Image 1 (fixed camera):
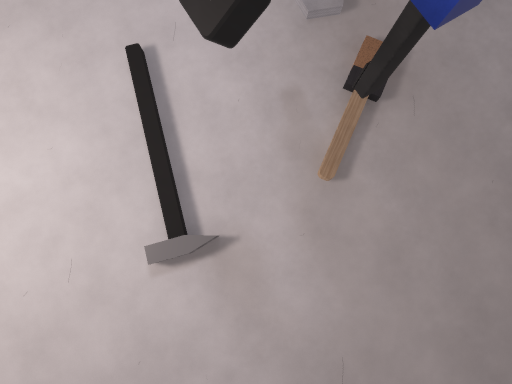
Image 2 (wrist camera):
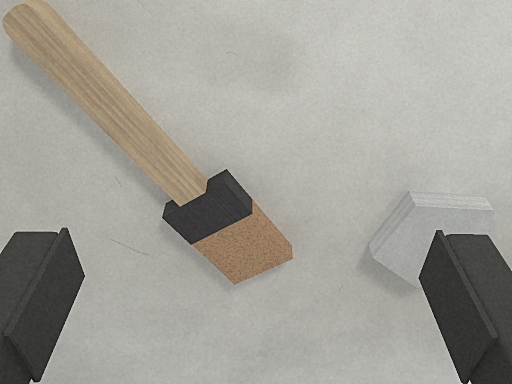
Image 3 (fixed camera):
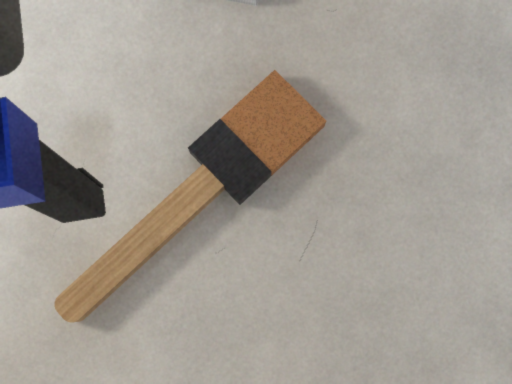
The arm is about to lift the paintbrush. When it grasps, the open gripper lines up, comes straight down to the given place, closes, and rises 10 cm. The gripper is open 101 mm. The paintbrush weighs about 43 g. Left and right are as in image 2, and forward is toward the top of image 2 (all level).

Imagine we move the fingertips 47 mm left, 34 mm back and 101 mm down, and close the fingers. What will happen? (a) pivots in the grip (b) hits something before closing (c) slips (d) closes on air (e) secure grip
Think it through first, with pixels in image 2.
Open fingertips: (71, 161) and (260, 163)
Their height above the table: 4 mm
Way in: clear.
The fingers overlap it by 9 mm from their tips.
Width at the pads: 51 mm
Once gripped, the pads press on it head-on.
Weight: about 43 g
Center of mass: (189, 188), 17 mm horizontally from the middle of where it's gripped
The pads can hold that.
Answer: e
